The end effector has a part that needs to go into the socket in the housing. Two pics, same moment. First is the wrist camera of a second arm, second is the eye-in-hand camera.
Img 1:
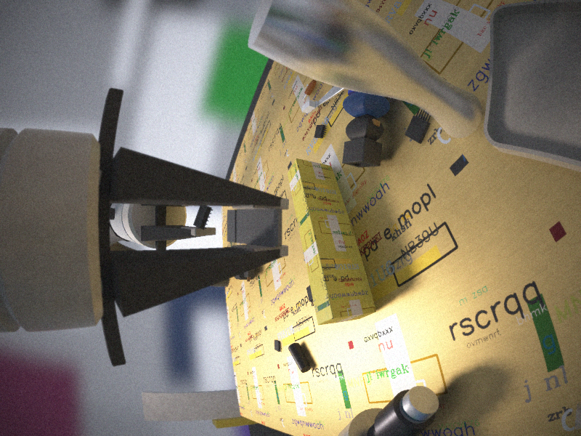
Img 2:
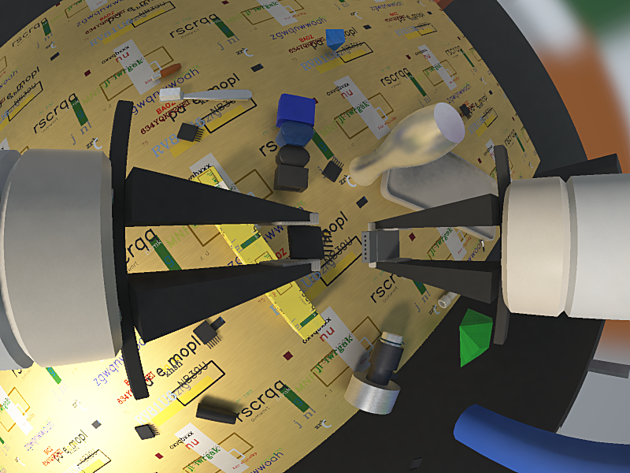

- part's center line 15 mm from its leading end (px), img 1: [202, 216]
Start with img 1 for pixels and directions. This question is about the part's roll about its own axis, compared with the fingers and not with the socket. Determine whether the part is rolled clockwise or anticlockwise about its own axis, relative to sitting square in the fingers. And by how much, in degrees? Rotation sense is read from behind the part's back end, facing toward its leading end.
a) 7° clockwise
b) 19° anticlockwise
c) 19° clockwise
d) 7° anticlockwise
b
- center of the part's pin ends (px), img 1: [208, 219]
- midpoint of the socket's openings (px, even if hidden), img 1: [230, 225]
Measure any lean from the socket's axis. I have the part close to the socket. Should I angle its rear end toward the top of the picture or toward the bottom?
Bottom
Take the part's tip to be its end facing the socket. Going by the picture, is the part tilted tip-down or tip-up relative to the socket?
tip-down
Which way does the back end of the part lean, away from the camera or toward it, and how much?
Away from the camera, 14 degrees.
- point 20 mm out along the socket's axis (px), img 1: [211, 224]
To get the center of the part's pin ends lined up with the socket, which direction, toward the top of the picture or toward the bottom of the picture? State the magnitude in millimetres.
3.4 mm down
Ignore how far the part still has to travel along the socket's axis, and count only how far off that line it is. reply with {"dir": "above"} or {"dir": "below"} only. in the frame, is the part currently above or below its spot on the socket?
{"dir": "above"}
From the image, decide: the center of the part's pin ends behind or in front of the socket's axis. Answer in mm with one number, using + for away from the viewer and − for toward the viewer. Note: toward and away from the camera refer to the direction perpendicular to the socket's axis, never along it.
+1.9
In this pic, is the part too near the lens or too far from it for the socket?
Too far
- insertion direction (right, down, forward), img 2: [0.71, -0.04, 0.71]
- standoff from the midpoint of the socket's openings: 26.3 mm
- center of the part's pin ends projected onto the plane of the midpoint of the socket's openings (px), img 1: [233, 219]
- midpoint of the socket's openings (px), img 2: [365, 247]
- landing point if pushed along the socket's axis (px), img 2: [362, 241]
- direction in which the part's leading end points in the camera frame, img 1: [0.60, 0.11, -0.79]
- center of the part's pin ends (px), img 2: [332, 243]
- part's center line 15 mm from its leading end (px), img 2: [306, 242]
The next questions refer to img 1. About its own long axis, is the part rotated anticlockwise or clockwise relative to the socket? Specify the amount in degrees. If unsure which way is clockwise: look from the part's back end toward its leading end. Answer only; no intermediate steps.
18° anticlockwise
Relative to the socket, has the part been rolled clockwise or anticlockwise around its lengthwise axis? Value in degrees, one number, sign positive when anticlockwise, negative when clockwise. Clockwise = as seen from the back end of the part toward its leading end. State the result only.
+18
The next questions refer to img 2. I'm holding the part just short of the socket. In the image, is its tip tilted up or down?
Down
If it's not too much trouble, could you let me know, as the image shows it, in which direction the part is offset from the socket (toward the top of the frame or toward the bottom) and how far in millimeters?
Toward the top of the frame, 3.5 mm
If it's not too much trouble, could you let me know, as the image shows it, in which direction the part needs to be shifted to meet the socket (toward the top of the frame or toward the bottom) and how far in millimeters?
Toward the bottom of the frame, 3.5 mm
